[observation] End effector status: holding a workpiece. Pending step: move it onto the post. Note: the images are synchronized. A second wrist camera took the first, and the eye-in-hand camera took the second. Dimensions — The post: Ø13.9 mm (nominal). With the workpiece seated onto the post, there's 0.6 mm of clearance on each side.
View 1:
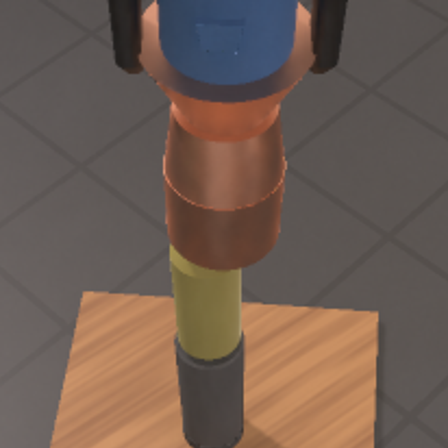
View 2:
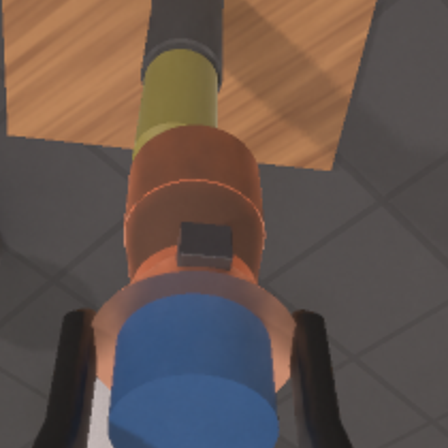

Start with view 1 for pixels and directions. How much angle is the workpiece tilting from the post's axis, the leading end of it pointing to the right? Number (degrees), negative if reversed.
-1

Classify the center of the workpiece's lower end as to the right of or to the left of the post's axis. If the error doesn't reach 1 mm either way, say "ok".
Right

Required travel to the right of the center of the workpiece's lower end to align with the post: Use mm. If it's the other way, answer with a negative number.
-3.4

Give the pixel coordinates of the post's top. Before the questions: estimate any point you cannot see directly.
(205, 242)

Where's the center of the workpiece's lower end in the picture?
(223, 227)

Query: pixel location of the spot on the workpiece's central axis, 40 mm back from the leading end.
(227, 20)

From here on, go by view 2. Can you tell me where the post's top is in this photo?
(174, 166)

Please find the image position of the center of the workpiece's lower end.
(194, 180)

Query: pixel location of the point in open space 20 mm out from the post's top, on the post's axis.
(167, 243)

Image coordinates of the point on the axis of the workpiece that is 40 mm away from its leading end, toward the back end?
(193, 366)

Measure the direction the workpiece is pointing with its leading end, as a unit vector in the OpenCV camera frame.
[0.01, -0.66, 0.75]

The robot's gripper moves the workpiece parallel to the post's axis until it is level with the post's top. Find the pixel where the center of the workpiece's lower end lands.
(195, 167)

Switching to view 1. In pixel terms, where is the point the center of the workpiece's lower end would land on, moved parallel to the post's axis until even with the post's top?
(223, 242)
